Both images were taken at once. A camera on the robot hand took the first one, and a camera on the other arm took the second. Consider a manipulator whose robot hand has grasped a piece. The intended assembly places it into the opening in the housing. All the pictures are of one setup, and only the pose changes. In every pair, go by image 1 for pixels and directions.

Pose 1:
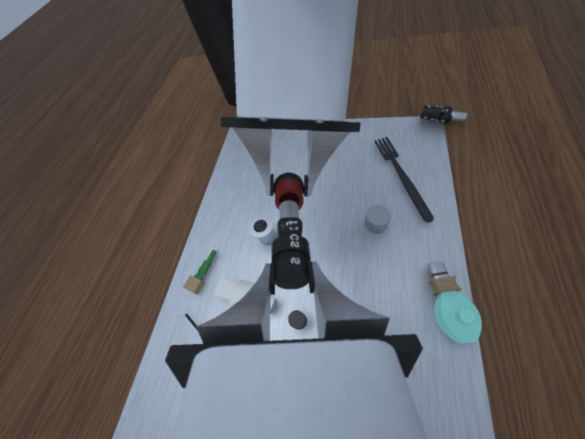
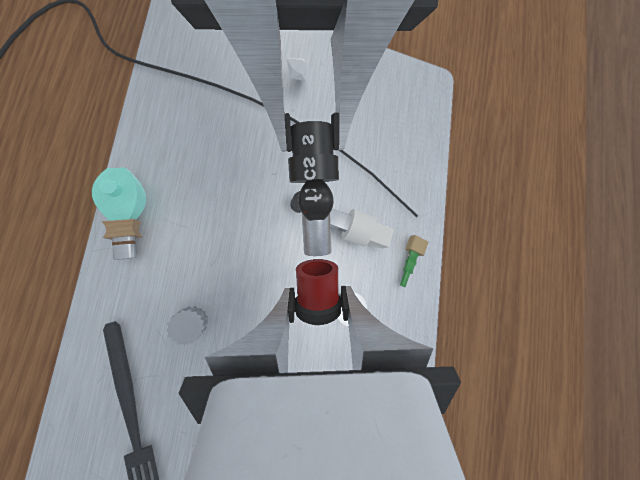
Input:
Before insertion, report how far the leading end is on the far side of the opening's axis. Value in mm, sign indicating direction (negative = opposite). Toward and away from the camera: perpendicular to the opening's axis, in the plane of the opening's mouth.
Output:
0.0
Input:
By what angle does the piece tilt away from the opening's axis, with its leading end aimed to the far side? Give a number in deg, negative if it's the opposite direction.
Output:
-13
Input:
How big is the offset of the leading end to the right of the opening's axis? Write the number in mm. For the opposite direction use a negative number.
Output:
-0.5
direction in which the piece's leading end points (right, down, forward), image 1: [-0.04, -0.73, 0.68]
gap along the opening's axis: 7.4 mm

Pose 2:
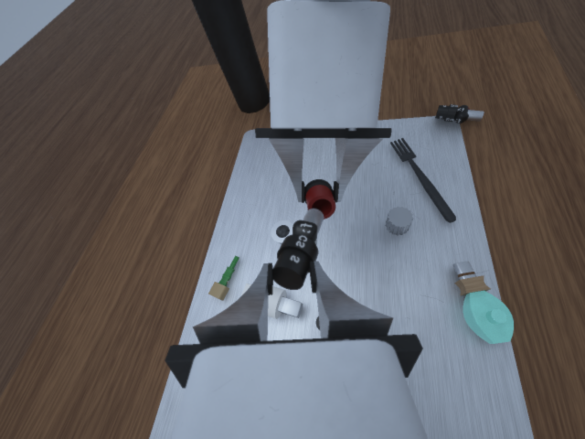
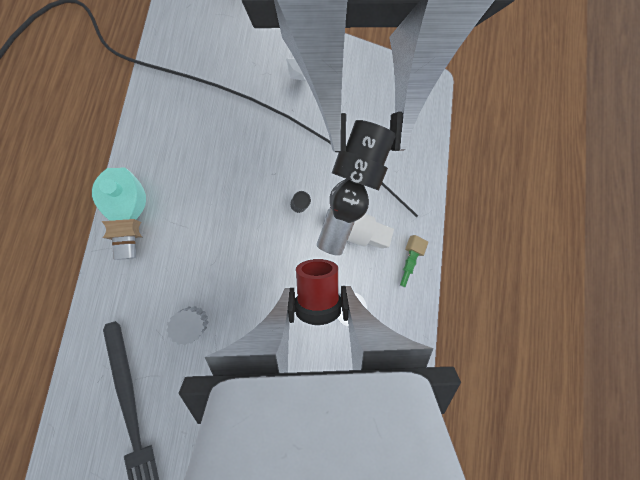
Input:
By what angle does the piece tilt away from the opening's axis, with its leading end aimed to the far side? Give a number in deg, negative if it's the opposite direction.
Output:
0
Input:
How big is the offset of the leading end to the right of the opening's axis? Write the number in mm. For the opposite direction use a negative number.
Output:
-5.7
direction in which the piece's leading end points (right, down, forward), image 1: [0.33, -0.60, 0.73]
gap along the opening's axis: 8.6 mm

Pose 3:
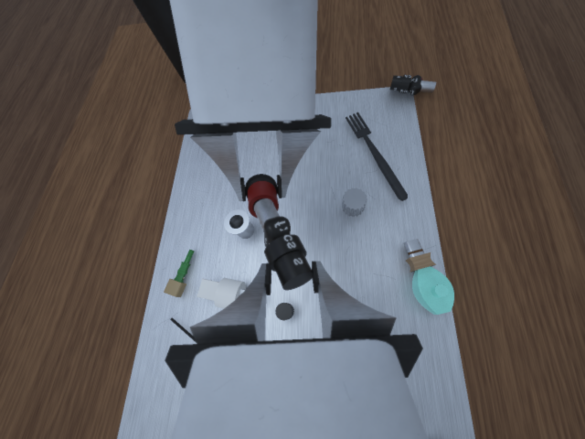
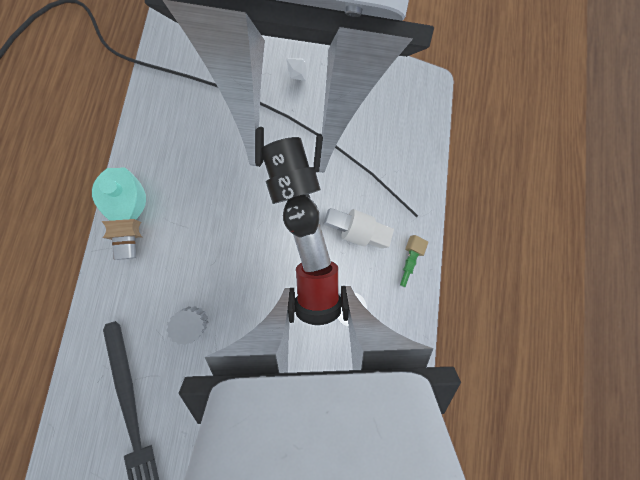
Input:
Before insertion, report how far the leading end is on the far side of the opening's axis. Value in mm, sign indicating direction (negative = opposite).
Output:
-3.6
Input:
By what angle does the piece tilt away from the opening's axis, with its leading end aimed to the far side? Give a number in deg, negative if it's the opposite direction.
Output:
-14
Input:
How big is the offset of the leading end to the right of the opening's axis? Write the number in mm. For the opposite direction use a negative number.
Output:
-0.2
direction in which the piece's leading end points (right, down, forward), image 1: [-0.40, -0.75, 0.52]
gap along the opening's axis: 2.6 mm
